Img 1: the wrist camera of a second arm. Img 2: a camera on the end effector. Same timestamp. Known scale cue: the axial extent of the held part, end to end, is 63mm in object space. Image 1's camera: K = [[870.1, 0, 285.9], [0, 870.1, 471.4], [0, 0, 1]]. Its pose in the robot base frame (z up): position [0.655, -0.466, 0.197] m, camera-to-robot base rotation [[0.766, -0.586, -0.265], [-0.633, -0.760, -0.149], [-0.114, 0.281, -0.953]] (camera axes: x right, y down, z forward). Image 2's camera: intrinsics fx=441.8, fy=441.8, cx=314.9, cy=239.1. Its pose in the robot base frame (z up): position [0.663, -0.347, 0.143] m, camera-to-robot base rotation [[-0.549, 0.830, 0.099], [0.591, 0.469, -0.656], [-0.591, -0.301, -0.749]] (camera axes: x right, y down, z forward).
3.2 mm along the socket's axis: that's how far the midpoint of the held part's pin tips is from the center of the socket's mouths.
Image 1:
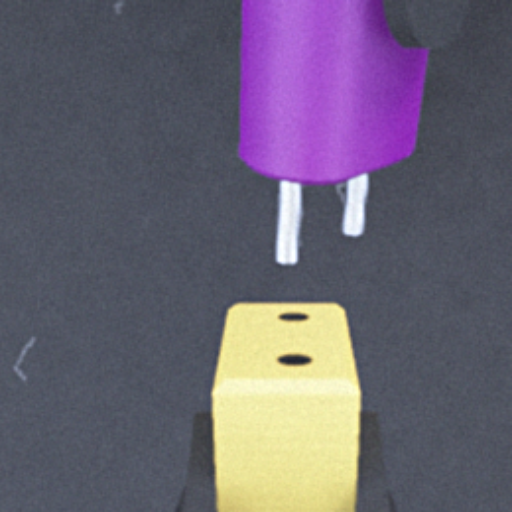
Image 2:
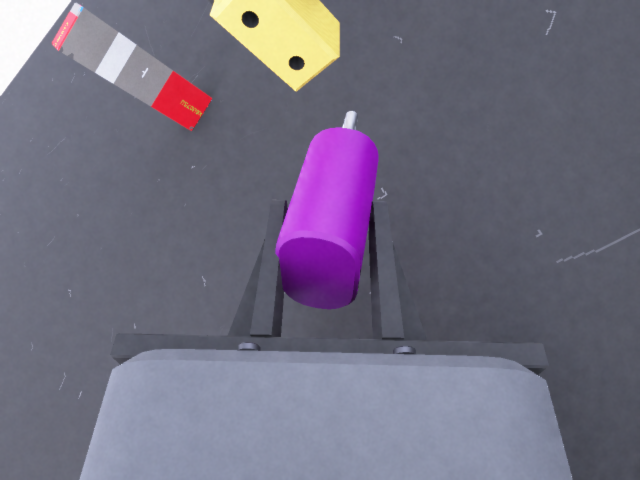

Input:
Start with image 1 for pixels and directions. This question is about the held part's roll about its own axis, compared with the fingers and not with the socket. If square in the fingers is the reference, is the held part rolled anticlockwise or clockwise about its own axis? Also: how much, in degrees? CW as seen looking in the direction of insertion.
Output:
0 degrees
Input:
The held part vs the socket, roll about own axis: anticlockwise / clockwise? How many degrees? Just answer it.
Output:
clockwise, 42 degrees
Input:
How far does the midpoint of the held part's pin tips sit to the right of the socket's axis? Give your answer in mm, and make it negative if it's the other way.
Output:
+4.3
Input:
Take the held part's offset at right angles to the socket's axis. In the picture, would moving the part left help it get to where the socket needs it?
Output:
Yes
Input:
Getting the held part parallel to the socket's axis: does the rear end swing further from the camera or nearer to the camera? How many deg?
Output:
further, 11 degrees
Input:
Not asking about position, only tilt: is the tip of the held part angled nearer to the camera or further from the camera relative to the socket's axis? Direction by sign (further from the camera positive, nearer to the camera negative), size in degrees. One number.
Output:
+11
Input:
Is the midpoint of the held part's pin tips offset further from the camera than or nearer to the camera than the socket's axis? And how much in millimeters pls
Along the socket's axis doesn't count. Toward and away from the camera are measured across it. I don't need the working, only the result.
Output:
further, 42.8 mm
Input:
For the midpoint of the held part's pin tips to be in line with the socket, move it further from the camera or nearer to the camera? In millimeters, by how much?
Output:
nearer, 42.8 mm
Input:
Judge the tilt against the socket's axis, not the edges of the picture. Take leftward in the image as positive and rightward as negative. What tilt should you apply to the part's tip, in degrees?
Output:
-3°
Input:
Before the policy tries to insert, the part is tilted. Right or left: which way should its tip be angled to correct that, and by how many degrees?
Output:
Right, 3 degrees
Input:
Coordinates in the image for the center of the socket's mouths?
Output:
[294, 337]
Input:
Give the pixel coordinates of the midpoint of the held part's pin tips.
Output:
[320, 246]
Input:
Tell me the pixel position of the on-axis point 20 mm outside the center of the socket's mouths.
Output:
[294, 198]
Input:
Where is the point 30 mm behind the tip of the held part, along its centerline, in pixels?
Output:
[334, 79]
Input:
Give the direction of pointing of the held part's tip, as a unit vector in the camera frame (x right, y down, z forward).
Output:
[-0.05, 0.78, 0.63]
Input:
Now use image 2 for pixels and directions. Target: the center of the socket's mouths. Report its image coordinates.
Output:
[274, 42]
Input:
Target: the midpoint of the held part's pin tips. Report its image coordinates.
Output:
[350, 138]
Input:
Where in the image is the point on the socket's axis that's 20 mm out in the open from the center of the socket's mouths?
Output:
[268, 82]
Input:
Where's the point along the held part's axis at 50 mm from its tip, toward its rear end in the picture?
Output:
[325, 241]
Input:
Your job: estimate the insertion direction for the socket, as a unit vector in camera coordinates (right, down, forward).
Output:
[0.03, -0.82, 0.57]
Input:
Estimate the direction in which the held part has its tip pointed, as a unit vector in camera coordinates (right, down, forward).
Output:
[0.20, -0.74, 0.64]
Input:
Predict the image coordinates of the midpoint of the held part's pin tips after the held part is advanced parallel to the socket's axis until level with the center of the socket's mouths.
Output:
[350, 132]
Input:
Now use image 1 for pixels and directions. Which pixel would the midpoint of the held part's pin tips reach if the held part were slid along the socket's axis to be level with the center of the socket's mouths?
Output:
[320, 262]
